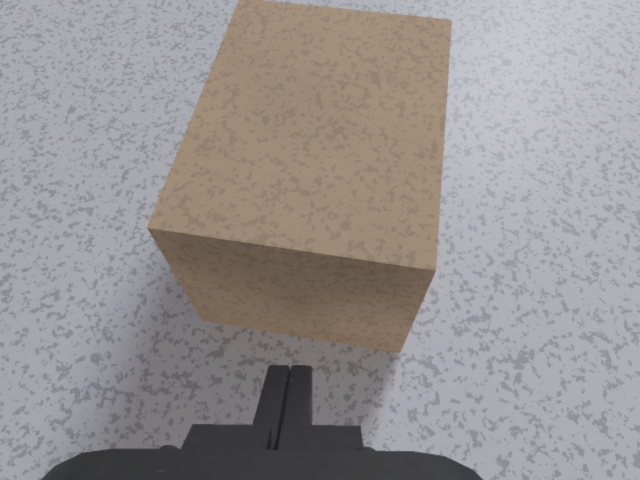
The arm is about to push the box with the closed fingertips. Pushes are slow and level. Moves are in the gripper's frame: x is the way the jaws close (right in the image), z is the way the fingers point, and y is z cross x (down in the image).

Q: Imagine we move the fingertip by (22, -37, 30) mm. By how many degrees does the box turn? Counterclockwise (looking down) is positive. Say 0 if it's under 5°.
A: 10
